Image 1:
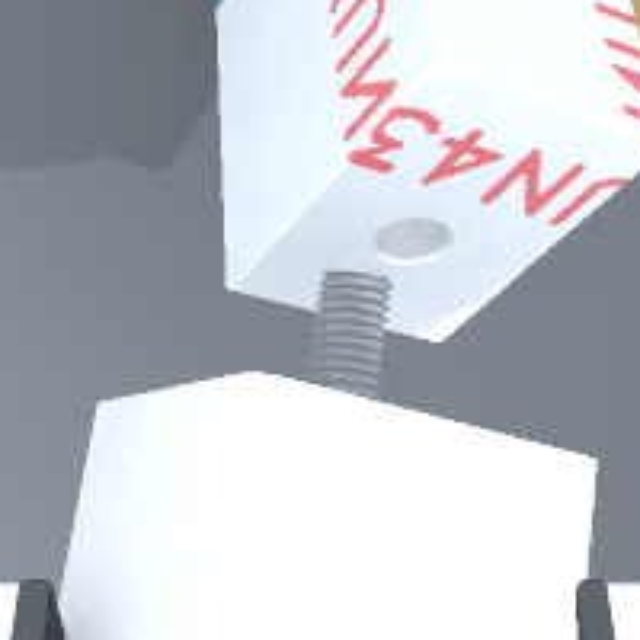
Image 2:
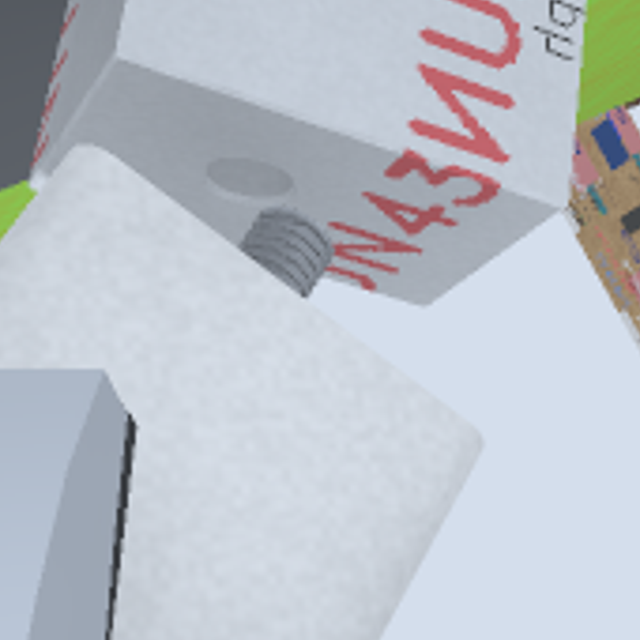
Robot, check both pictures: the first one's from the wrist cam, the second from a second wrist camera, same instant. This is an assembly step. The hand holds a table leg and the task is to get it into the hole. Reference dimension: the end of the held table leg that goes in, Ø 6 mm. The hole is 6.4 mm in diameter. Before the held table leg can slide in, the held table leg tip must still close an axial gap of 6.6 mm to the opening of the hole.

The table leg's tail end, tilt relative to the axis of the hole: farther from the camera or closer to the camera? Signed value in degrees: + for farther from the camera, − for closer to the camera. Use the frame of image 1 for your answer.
+17

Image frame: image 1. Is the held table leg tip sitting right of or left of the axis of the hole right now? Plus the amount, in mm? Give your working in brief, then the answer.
Tip at (357, 275), hole at (412, 242)
Gap along the axis ≈ 6.6 mm
Pushed straight in, it lands at (350, 210)
Its miss has a component of 57.3 px left
Scale that way ≈ 11.59 px/mm
Offset = 57.3 / 11.59 = 4.9 mm
So: Left, 4.9 mm

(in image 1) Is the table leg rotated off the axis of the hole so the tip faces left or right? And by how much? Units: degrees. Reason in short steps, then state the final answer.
Tip at (357, 275)
20 mm back along its center line: (321, 527)
If it were straight, that would be at (382, 506)
The difference has a component of 66.2 px left
At about 13.37 px/mm, that's 66.2 / 13.37 = 5.0 mm
Its tail end leans asin(5.0 / 20) = 14° that way, so its tip points right
So: Right, 14 degrees

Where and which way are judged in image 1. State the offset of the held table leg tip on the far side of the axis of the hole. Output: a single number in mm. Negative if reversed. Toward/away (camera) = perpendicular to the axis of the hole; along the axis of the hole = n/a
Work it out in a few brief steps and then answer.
Image 1: tip at (357, 275), hole at (412, 242)
Image 2: tip at (298, 234), hole at (248, 182)
Let g be the gap along the axis, d the offset away from image 1's camera, and s the offset to the right in image 1
s ≈ -4.9 mm
In image 1 it looks 2.1 mm out along the axis: 0.83 g + 0.56 d + 0.01 s = 2.1
In image 2 it looks 3.9 mm across the axis (right is positive): -0.94 d + 0.34 s = 3.9
Solving: g = 6.6 mm, d = -5.9 mm
So: -5.9
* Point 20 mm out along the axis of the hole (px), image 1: (441, 452)
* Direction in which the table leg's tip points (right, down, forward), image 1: [0.15, -0.92, 0.37]
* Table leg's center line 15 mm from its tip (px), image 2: (189, 398)
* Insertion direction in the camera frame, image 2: [0.10, -0.92, 0.37]
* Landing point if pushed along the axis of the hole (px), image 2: (311, 149)

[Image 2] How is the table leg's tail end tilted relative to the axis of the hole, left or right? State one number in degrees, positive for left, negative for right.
+21
